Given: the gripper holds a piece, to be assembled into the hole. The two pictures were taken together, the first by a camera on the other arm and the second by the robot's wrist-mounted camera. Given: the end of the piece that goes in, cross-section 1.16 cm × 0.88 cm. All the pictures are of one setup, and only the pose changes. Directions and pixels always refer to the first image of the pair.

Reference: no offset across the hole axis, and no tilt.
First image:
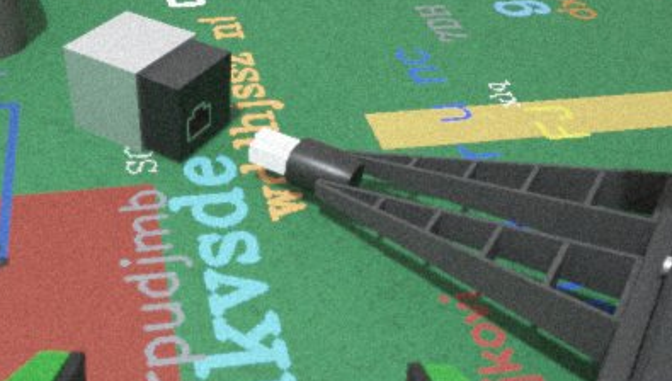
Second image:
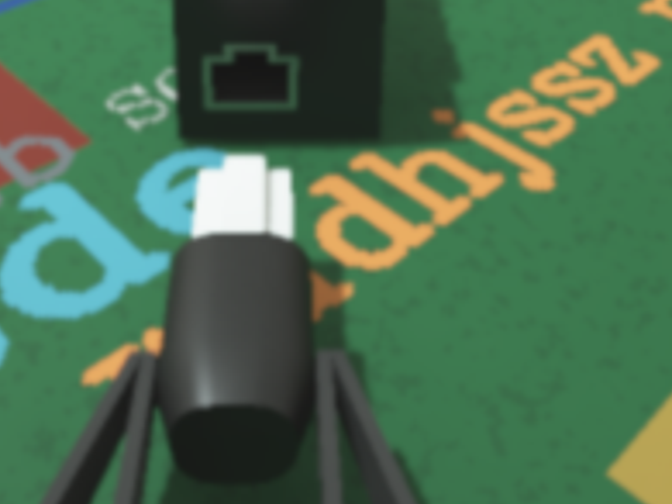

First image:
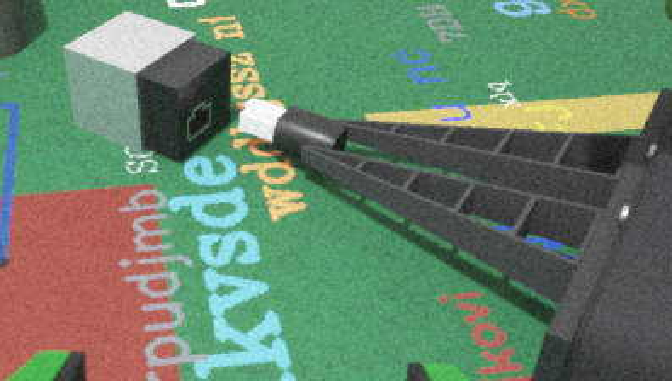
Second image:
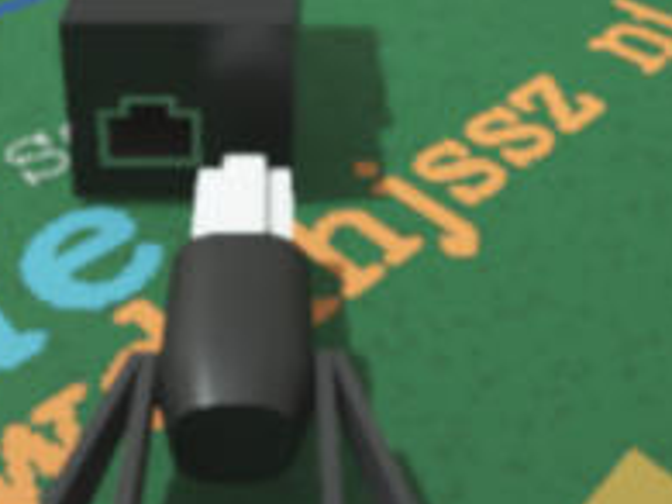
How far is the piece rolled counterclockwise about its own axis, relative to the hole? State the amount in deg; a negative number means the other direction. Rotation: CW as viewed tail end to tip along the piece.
0

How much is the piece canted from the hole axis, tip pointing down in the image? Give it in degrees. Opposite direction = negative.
0

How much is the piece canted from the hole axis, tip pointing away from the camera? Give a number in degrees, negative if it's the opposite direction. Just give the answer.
0
